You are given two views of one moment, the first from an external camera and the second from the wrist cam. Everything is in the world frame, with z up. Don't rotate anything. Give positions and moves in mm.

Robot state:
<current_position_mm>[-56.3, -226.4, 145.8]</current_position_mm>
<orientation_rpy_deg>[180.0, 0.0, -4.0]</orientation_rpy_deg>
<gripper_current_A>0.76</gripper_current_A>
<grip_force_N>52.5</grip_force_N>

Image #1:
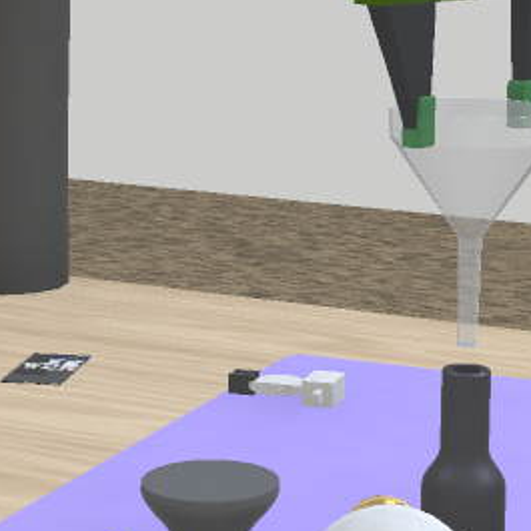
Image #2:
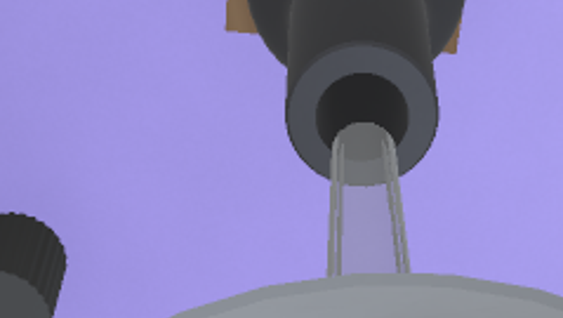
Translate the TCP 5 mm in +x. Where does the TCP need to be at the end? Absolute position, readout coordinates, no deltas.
[-51.3, -226.4, 145.8]
